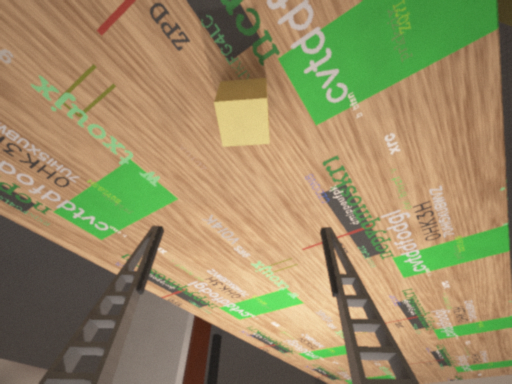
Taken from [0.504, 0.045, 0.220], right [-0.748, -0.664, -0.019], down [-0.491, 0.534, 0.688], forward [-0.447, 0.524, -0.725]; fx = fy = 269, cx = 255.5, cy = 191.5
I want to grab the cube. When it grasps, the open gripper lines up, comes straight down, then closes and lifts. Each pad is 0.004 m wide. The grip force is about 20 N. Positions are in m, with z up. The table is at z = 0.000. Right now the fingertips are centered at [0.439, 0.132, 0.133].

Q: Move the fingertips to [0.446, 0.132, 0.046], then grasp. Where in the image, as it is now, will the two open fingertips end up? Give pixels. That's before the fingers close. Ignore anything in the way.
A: [187, 131] and [296, 131]

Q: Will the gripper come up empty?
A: Yes.
